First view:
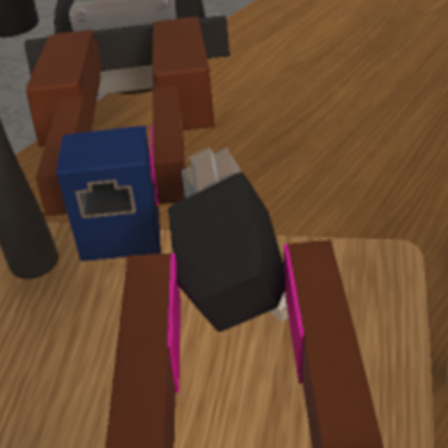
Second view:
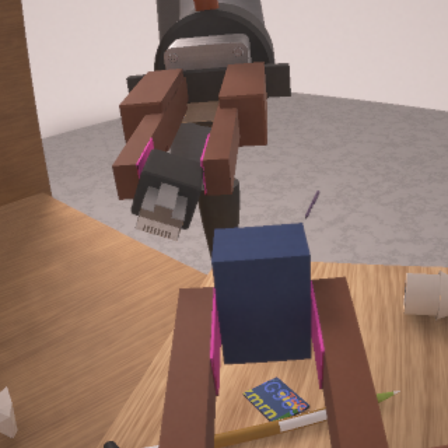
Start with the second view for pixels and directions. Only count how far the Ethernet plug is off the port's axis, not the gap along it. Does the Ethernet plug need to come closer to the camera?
No.
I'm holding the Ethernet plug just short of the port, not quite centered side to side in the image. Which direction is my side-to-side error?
Leftward.
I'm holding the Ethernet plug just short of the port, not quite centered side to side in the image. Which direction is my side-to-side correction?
Rightward.
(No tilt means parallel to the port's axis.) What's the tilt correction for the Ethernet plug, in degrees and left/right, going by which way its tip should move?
1.5° left
